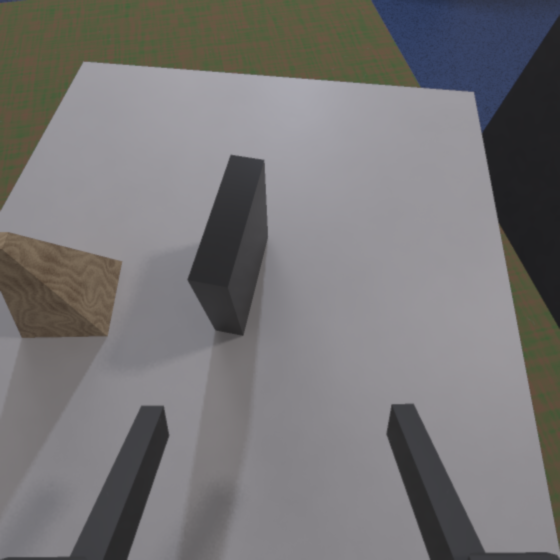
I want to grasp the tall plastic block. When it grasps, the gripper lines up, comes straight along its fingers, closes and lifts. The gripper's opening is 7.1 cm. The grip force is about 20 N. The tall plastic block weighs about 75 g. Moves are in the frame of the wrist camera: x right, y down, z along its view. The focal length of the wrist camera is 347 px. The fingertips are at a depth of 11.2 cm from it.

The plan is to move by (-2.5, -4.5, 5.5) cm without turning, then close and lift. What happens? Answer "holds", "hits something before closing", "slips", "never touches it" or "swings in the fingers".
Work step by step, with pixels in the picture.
Open fingertips: (152, 278) and (300, 278)
Their height above the table: 4.7 cm
Way in: clear.
The fingers overlap it by 2.5 cm from their tips.
Width at the pads: 1.9 cm
Once gripped, the pads press on it head-on.
Weight: about 75 g
Center of mass: (237, 253)
The pads can hold that.
Answer: holds

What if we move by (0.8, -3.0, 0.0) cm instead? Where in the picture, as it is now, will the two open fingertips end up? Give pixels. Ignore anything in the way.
(192, 324) and (412, 323)

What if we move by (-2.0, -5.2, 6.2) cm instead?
(168, 264) and (310, 264)

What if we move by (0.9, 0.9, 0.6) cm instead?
(200, 436) and (408, 435)
